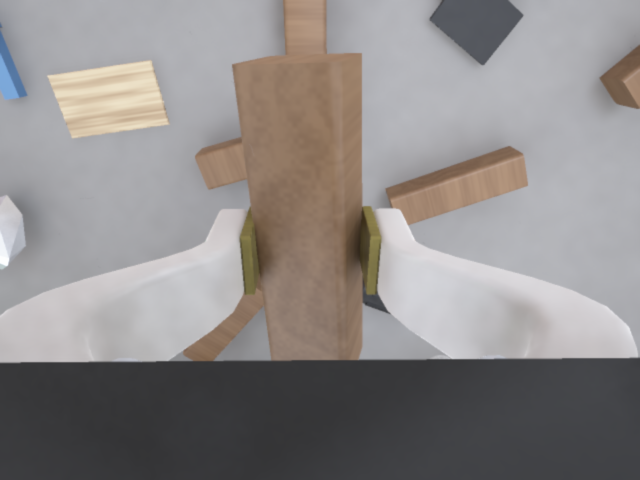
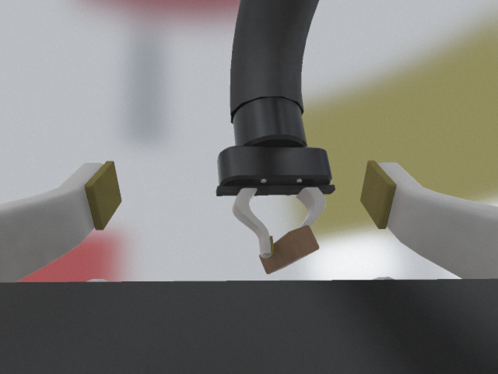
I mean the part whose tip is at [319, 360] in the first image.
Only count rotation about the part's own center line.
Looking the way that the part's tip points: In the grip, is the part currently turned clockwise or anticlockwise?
clockwise

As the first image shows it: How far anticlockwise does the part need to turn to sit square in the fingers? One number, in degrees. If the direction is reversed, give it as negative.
18

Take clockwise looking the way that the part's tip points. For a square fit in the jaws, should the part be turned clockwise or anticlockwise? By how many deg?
18 degrees anticlockwise
